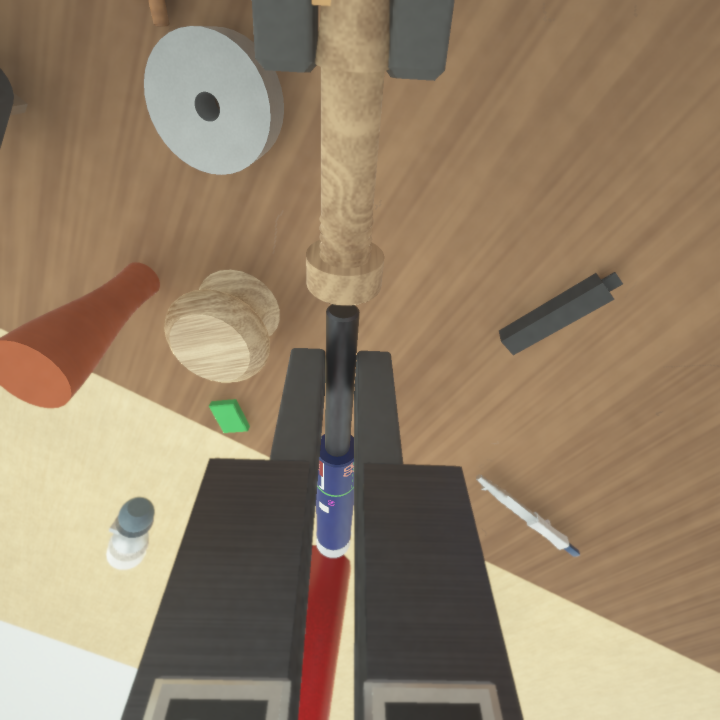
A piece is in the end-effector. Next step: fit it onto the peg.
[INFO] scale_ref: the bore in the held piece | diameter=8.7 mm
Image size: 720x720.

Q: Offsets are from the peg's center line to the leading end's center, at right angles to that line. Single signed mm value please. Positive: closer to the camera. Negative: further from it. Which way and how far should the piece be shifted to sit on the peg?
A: 1
